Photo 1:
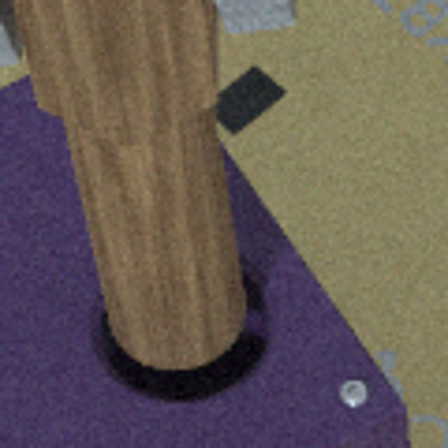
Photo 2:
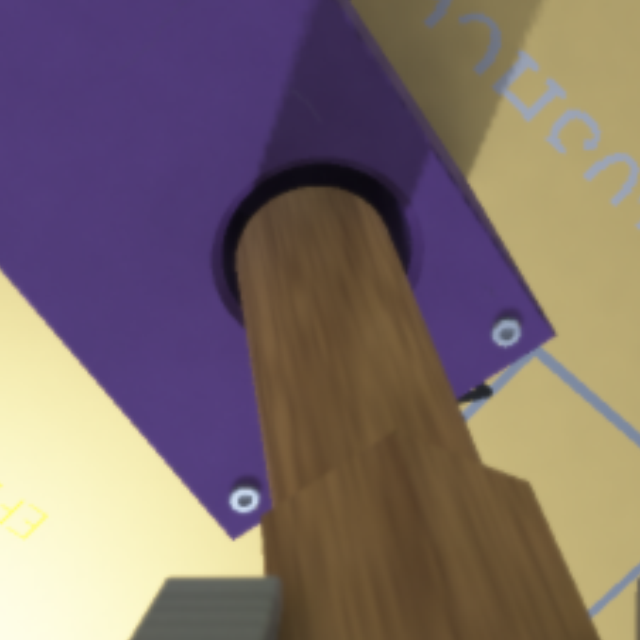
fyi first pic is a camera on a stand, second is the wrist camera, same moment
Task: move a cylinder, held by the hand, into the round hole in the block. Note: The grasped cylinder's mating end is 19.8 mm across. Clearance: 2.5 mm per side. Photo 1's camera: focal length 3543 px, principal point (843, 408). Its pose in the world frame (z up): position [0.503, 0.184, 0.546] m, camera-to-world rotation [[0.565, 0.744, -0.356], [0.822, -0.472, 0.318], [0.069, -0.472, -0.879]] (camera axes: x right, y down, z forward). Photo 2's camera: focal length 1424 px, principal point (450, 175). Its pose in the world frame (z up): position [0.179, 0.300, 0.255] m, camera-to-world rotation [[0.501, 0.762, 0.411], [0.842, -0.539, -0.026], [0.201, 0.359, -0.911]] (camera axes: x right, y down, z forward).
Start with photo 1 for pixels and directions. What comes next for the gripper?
It's lined up and straight, so push it straight in.
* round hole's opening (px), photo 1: (184, 320)
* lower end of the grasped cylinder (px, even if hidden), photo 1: (179, 316)
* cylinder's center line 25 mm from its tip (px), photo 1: (161, 227)
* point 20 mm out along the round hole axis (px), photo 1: (171, 251)
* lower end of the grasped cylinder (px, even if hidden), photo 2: (313, 253)
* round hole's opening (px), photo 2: (319, 256)
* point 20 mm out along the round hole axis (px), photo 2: (339, 327)
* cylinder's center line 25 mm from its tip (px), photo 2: (338, 343)
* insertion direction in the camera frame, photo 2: [-0.20, -0.36, 0.91]
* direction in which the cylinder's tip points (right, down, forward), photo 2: [-0.20, -0.35, 0.91]
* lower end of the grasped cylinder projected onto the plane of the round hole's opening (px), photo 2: (313, 252)
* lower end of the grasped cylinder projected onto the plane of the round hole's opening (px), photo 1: (179, 317)
